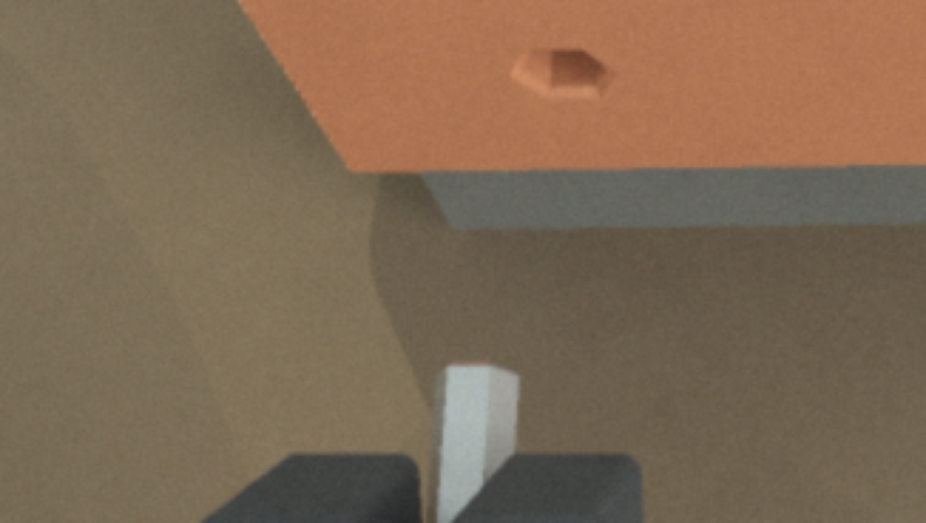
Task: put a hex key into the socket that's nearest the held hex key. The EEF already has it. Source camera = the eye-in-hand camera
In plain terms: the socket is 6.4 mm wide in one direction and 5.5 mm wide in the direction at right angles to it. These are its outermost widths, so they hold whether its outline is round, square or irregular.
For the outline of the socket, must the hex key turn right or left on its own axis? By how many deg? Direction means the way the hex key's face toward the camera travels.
left, 1 deg
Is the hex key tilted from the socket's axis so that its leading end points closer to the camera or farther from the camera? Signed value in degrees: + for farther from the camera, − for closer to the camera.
-6
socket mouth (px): (563, 74)
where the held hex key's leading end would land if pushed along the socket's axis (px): (502, 68)
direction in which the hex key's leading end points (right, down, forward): [0.01, -0.97, 0.23]
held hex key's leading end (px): (477, 371)
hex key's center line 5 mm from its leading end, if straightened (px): (472, 442)
